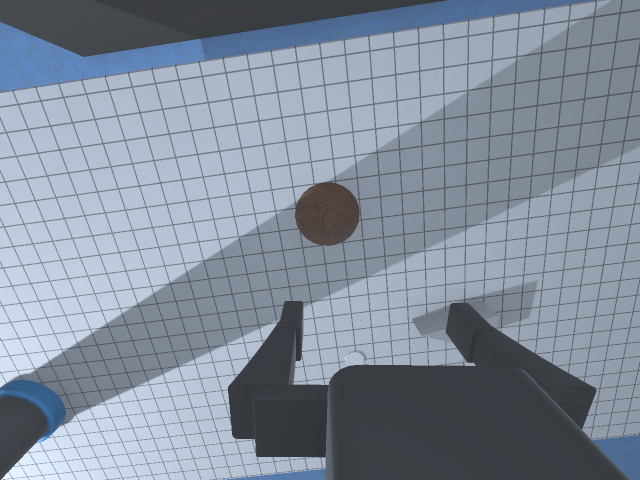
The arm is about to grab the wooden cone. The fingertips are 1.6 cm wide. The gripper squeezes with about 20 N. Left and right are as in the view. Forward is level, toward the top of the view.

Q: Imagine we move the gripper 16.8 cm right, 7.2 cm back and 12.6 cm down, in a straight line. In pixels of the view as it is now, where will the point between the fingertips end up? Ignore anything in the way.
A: (509, 310)

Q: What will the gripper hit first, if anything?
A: Nothing
